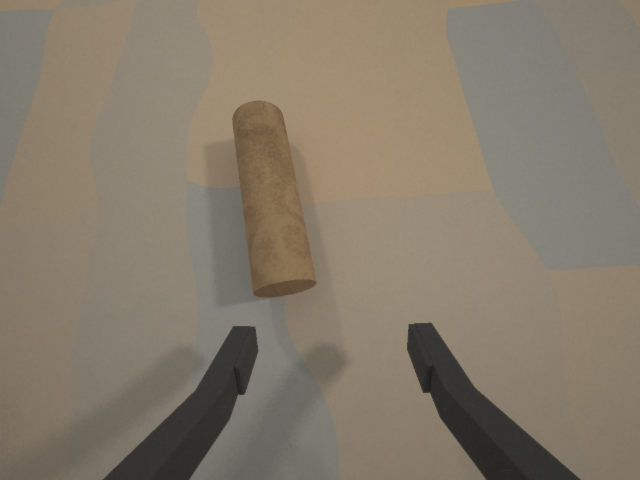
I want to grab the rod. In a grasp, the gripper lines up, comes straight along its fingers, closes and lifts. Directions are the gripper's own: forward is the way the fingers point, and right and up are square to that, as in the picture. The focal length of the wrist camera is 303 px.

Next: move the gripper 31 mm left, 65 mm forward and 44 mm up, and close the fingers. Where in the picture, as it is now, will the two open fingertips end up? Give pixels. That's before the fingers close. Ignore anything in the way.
(217, 191) and (321, 188)

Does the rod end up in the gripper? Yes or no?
Yes

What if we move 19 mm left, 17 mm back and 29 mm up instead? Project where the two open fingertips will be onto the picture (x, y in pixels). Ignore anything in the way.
(171, 292) and (362, 288)

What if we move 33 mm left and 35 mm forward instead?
(206, 294) and (321, 291)

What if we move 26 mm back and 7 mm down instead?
(241, 414) and (428, 413)

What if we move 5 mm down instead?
(258, 348) and (406, 346)

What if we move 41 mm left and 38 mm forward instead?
(193, 290) and (305, 288)

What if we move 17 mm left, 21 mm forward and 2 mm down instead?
(230, 311) and (356, 309)

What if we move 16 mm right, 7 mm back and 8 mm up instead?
(297, 331) and (461, 328)
